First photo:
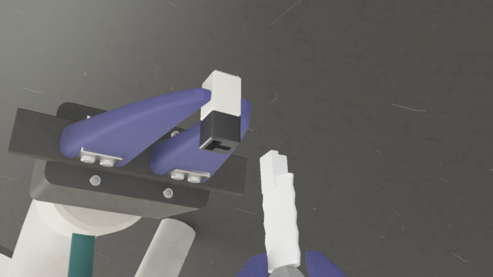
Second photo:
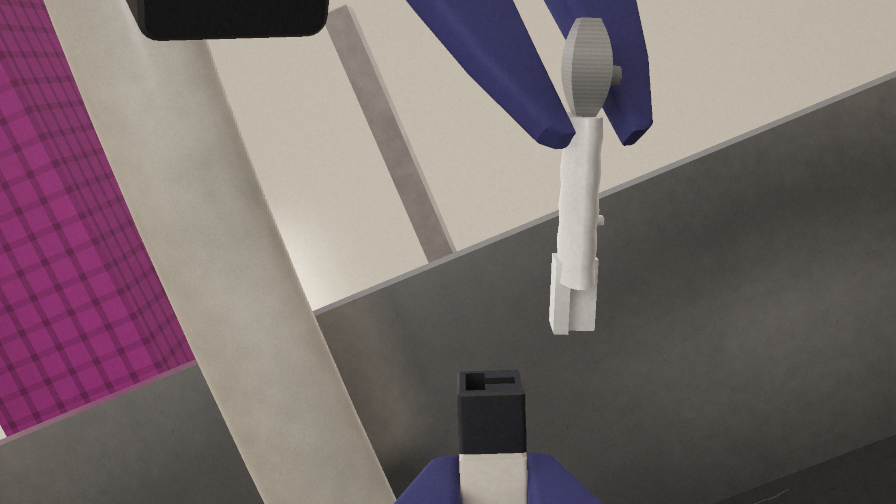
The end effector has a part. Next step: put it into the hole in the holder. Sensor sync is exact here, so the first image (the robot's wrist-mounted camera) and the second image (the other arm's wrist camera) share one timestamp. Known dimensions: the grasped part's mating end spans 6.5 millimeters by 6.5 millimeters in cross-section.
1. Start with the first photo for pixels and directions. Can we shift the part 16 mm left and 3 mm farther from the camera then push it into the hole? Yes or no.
No. Swing the part's rear end 3° left, pivoting on its tip. Then make that move, and slide it straight in.
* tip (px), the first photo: (275, 155)
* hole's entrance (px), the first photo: (219, 146)
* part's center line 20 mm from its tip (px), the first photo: (280, 222)
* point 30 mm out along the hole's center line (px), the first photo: (216, 245)
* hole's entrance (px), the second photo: (490, 380)
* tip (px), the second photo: (572, 328)
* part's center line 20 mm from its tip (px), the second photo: (578, 199)
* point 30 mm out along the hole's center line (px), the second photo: (483, 173)
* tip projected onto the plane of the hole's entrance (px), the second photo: (572, 354)
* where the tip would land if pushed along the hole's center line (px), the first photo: (274, 142)
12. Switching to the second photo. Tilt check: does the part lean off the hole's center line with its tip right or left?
left
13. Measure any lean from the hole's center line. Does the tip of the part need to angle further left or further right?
Further right
